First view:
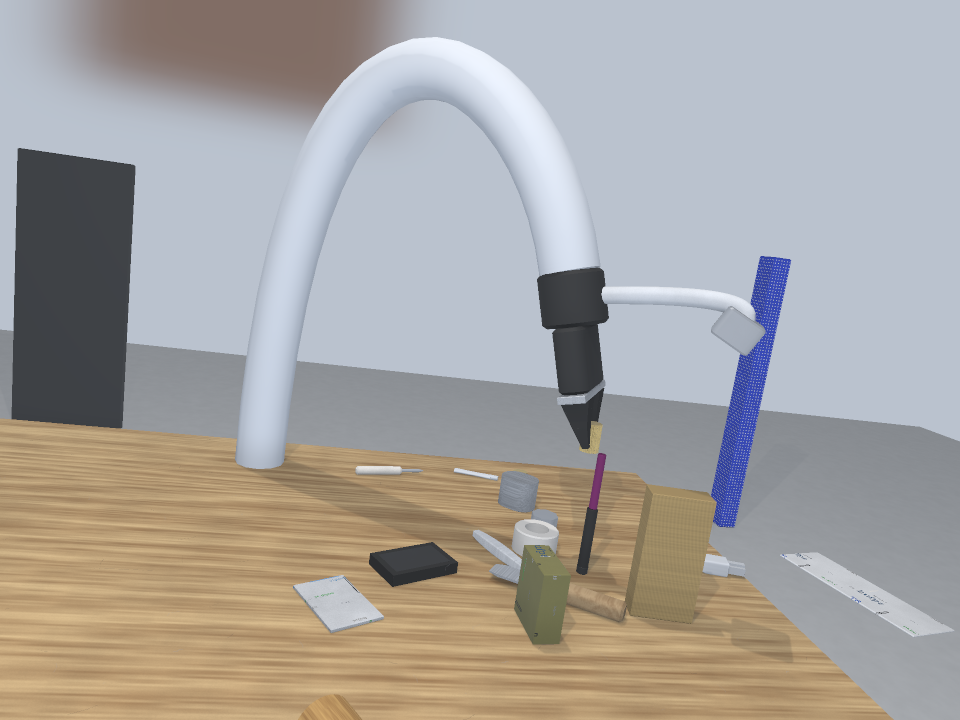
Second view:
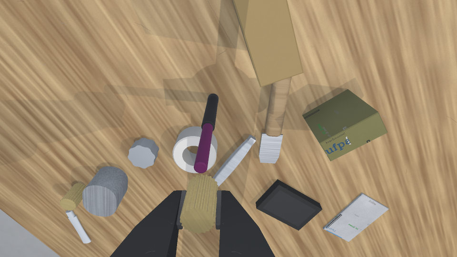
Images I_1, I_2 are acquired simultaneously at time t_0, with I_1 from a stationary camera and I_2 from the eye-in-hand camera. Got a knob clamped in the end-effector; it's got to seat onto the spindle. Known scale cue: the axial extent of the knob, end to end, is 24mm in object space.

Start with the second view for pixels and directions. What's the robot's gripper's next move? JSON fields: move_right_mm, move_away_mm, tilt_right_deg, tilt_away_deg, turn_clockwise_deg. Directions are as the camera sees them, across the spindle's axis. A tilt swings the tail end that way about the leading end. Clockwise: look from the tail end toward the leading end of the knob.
{"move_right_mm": -3.0, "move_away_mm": -11.0, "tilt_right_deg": 1, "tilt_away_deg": -1, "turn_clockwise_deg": 0}
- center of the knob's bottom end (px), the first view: (588, 450)
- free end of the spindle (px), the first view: (602, 454)
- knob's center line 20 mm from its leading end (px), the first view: (592, 427)
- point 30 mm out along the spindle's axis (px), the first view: (608, 419)
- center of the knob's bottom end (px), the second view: (203, 186)
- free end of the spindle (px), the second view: (200, 168)
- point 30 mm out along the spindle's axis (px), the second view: (192, 211)
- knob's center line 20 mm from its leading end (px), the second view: (198, 214)
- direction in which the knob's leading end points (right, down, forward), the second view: [0.02, -0.46, 0.89]
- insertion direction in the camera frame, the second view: [0.01, -0.45, 0.89]
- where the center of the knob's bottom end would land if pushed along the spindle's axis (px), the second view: (203, 185)
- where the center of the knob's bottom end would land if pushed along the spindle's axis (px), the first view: (588, 451)
